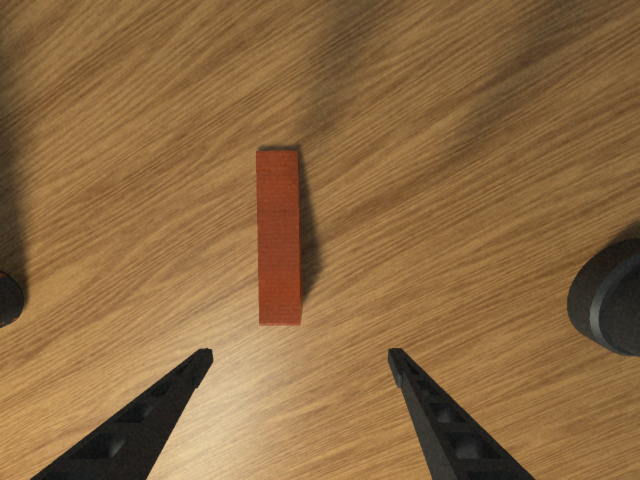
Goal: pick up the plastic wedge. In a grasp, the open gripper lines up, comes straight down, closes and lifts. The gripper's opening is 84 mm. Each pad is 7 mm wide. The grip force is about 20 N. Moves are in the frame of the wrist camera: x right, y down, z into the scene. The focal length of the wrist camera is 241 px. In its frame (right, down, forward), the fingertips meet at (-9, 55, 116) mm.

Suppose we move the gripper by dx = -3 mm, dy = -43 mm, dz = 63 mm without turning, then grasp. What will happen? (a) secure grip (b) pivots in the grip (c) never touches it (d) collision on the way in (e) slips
a

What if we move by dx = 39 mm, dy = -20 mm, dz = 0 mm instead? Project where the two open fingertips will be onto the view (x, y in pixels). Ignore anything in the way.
(295, 314) and (469, 313)

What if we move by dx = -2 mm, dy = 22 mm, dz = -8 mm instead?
(200, 412) and (388, 412)

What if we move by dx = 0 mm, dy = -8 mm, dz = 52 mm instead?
(246, 308) and (366, 307)

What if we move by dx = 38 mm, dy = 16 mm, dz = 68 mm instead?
(302, 332) and (412, 332)

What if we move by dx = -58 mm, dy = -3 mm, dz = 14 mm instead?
(117, 336) and (272, 336)

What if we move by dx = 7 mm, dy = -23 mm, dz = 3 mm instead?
(229, 305) and (399, 304)

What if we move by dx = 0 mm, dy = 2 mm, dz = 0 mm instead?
(213, 358) and (387, 358)

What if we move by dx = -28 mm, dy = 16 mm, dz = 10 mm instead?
(168, 376) and (328, 375)
